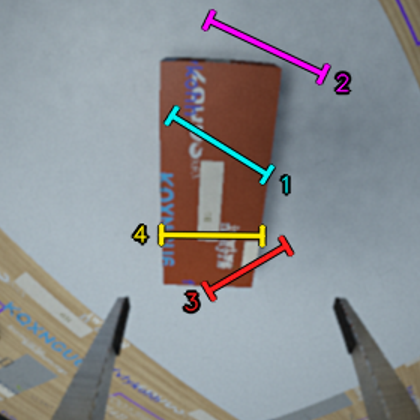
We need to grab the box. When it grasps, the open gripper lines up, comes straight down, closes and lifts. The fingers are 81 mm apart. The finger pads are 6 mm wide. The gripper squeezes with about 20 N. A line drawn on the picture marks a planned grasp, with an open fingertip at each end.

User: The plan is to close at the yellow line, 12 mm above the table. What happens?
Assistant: It's held firmly, and lifts cleanly.
